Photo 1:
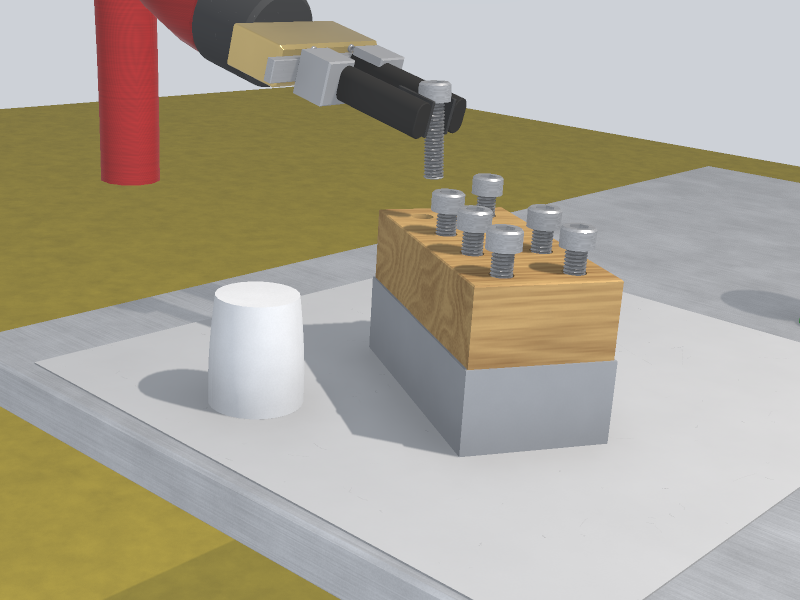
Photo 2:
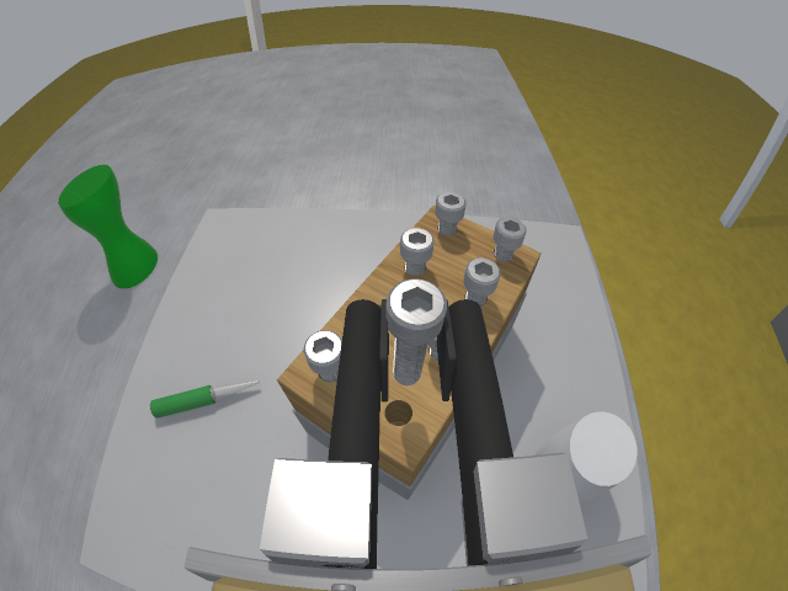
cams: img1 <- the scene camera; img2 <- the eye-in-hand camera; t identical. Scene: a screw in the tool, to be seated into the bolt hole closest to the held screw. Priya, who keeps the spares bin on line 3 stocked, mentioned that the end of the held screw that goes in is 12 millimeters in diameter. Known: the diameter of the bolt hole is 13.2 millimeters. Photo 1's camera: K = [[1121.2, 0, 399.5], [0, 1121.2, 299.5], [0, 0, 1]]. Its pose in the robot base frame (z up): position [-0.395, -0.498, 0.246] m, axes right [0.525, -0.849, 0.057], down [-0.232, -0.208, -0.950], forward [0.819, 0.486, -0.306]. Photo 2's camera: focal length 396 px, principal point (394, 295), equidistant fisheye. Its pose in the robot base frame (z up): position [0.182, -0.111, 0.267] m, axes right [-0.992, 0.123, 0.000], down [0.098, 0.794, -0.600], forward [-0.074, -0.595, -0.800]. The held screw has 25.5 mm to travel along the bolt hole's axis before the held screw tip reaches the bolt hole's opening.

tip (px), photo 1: (433, 177)
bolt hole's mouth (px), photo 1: (422, 216)
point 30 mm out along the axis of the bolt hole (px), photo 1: (425, 166)
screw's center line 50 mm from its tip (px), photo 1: (435, 91)
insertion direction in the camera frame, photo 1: [-0.06, 0.95, 0.31]
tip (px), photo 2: (406, 373)
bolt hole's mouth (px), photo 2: (398, 412)
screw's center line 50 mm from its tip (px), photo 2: (415, 310)
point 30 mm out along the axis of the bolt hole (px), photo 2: (399, 387)
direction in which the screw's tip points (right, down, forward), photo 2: [-0.03, 0.56, 0.82]
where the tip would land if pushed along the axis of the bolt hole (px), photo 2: (405, 396)
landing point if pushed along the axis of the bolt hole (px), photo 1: (430, 220)
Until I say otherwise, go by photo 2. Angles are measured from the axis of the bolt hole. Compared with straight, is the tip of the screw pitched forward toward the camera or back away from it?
The tip is pitched back away from the camera.
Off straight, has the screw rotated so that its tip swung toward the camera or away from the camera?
Away from the camera
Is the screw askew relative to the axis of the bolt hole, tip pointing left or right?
left
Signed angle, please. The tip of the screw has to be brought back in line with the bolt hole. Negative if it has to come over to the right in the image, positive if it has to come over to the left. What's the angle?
-1.7°
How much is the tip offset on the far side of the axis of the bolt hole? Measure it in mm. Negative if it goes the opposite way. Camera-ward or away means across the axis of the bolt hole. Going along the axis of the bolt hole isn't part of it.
9
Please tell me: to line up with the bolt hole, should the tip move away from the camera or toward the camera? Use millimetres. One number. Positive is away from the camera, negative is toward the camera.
-9
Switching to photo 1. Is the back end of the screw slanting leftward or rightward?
It slants leftward.
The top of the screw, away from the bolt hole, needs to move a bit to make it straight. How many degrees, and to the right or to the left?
2.9° to the right
